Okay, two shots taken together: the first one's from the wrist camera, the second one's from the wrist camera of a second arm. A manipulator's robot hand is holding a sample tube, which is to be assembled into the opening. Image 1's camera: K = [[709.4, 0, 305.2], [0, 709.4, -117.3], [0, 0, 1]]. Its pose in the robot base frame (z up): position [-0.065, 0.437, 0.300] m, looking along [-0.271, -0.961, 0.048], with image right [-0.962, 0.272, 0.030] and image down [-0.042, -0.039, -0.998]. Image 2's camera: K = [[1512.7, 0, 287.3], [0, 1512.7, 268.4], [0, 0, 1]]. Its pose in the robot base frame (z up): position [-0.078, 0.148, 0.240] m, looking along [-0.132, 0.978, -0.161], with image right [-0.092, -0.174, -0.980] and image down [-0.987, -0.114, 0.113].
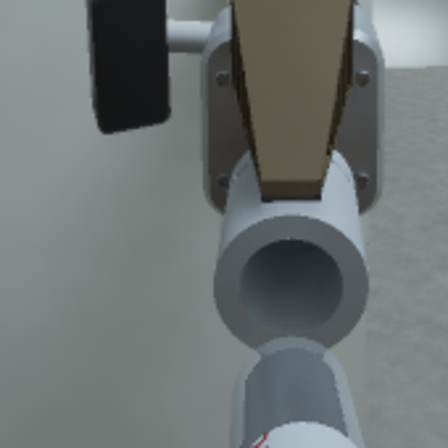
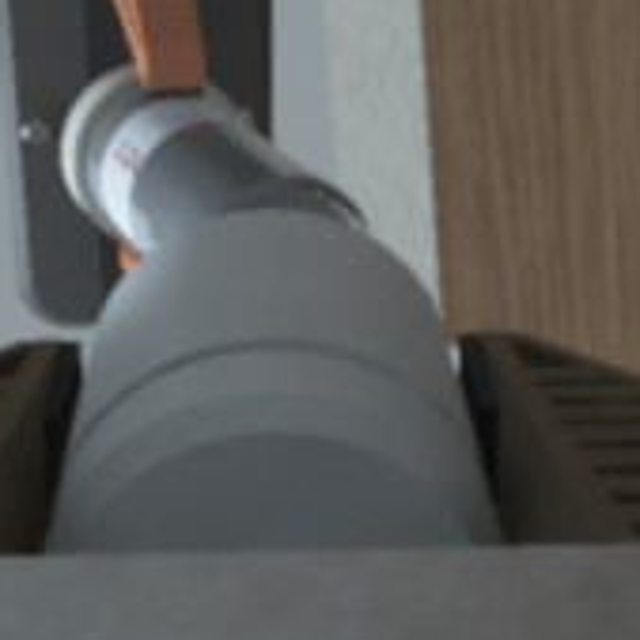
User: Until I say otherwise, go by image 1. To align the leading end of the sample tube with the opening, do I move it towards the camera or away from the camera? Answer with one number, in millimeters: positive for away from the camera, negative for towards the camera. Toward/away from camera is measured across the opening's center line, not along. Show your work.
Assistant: Image 1: tip at (290, 399), opening at (291, 287)
Image 2: tip at (288, 272), opening at (270, 378)
Let g be the gap along the axis, d the offset away from image 1's camera, and s the offset to the right in image 1
s ≈ 0.1 mm
In image 1 it looks 17.5 mm out along the axis: 0.6 g + 0.8 d = 17.5
In image 2 it looks 2.1 mm across the axis (right is positive): 1.0 d + 0.01 s = 2.1
Solving: g = 26.4 mm, d = 2.1 mm
=> -2.1

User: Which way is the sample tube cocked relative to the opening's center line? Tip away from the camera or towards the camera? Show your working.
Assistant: If it were straight, the sample tube would be seen about 43° from end-on
It's seen about 25° from end-on
Its tail end leans 43 - 25 = 18° towards the camera, so its tip points away from the camera
=> Away

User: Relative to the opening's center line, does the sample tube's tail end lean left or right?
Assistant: Right
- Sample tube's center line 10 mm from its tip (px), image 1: (293, 430)
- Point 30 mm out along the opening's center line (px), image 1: (289, 406)
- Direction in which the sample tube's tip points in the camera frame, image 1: [-0.07, 0.20, 0.98]
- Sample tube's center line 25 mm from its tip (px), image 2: (220, 212)
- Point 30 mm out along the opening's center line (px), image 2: (268, 259)
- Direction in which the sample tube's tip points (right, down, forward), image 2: [0.34, 0.30, -0.89]
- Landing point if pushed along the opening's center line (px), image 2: (293, 378)
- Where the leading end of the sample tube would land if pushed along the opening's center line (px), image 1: (291, 296)

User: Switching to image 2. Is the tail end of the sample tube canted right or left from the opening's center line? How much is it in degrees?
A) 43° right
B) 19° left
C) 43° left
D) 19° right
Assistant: B

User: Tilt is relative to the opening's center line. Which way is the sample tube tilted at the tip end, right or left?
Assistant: Right
